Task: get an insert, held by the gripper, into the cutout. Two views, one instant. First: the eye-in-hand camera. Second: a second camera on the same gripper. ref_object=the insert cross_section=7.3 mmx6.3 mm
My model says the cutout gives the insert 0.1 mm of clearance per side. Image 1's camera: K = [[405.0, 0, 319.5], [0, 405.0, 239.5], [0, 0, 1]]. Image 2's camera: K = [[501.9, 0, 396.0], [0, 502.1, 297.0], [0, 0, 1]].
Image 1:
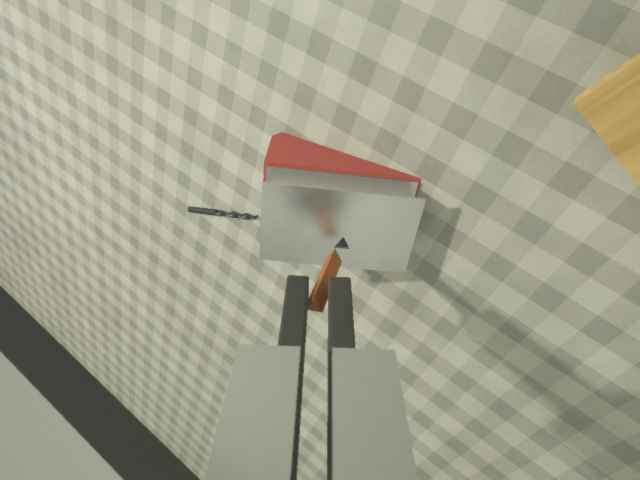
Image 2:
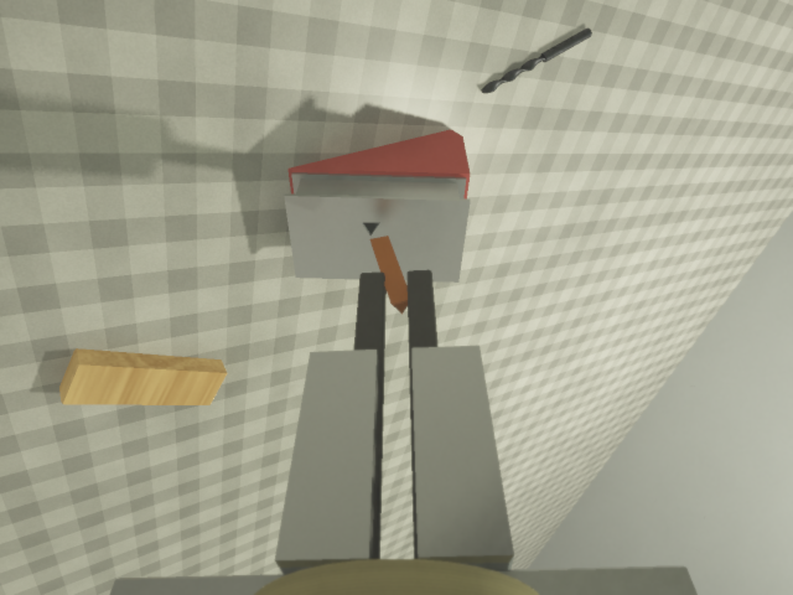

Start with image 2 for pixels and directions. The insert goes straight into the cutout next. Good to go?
No. Tilt the insert's tail end 14 degrees to the left, pivoting on its leading end. Roll it 5 degrees clockwise, as seen from its tail end. Shift the insert 3.8 mm to the left. Then push it straight in.
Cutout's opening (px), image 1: [342, 244]
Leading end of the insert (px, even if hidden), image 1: [334, 255]
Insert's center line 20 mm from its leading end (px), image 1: [323, 281]
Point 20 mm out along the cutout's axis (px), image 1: [344, 270]
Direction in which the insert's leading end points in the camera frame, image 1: [0.25, -0.49, 0.83]
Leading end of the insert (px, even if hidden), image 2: [379, 241]
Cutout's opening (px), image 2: [370, 227]
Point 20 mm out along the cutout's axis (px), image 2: [367, 257]
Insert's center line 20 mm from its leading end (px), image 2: [390, 274]
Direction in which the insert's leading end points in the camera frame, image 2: [-0.23, -0.67, 0.70]
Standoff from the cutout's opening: 9.3 mm
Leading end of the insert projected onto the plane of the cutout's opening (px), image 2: [380, 227]
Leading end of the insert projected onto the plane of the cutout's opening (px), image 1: [334, 243]

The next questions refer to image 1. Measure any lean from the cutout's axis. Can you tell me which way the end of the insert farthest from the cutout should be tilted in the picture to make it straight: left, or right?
Right

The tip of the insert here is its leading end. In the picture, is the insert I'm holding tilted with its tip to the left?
No
